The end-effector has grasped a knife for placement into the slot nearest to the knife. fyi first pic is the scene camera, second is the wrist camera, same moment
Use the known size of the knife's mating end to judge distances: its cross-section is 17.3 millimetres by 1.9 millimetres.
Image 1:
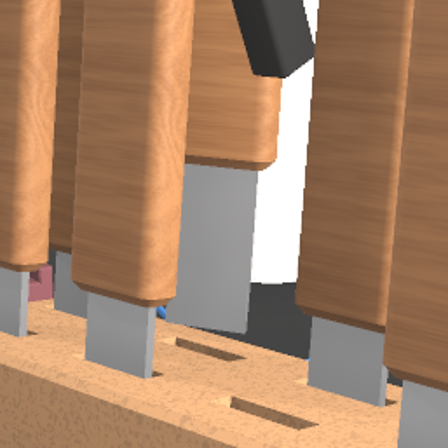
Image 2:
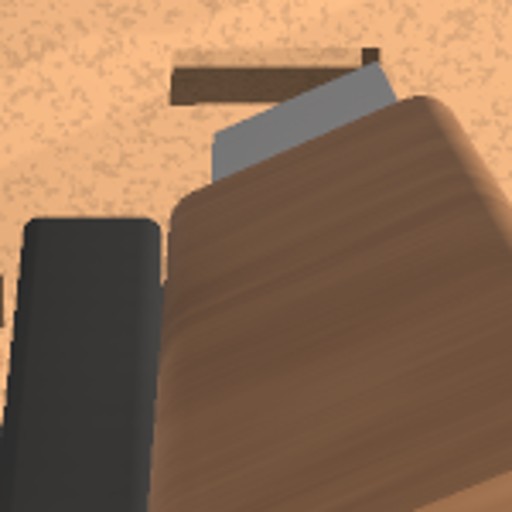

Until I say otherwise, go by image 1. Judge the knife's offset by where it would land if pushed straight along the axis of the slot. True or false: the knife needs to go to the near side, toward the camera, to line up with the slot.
False

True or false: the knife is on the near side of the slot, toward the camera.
True
